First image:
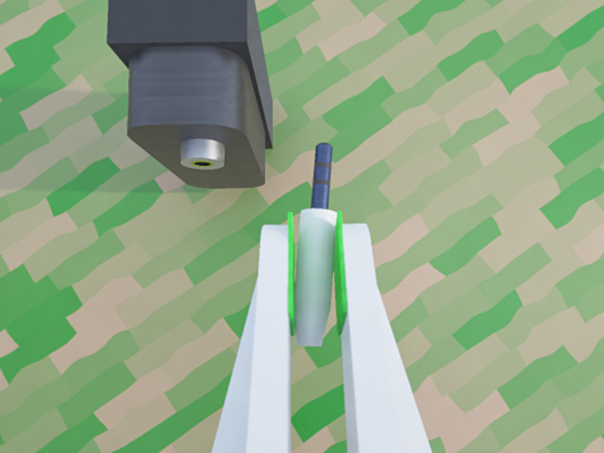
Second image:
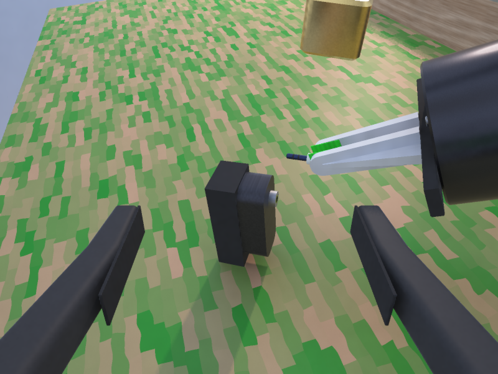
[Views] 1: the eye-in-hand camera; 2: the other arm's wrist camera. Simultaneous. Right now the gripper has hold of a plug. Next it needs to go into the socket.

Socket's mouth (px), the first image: (202, 163)
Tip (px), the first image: (324, 144)
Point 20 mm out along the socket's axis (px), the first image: (201, 249)
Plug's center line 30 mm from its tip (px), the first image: (312, 295)
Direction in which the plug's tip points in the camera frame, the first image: [0.08, -0.98, 0.16]
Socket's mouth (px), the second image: (276, 199)
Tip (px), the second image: (286, 155)
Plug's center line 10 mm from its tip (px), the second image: (301, 157)
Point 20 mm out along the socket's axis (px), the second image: (309, 203)
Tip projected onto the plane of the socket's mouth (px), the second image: (286, 155)
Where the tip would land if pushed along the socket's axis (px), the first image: (324, 143)
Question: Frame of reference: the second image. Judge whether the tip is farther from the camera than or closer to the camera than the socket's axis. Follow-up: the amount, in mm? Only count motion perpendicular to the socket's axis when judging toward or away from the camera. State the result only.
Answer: Farther, 12.6 mm
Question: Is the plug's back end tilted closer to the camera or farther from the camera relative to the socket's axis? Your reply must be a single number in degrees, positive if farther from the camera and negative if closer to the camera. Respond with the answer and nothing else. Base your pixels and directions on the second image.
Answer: -6.1
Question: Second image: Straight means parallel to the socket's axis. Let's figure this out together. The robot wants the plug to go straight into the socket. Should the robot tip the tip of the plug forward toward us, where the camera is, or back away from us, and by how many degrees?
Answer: Forward toward us, 6.1 degrees.
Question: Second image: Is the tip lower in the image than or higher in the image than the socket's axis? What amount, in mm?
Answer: Higher, 27.9 mm
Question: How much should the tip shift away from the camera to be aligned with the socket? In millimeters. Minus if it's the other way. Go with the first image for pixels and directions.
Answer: 16.0
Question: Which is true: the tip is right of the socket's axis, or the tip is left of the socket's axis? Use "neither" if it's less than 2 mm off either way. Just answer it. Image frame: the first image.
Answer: Right
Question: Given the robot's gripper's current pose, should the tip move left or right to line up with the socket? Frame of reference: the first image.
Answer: Left
